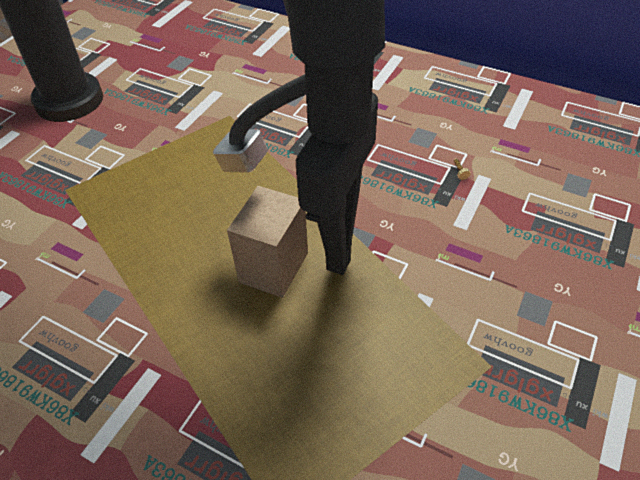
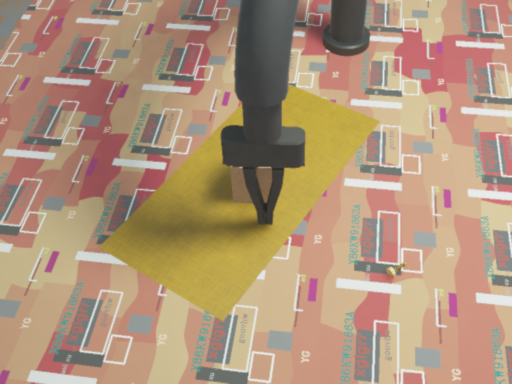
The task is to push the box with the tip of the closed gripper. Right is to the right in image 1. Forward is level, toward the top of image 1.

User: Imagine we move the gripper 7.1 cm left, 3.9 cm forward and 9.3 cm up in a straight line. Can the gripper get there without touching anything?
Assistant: No.
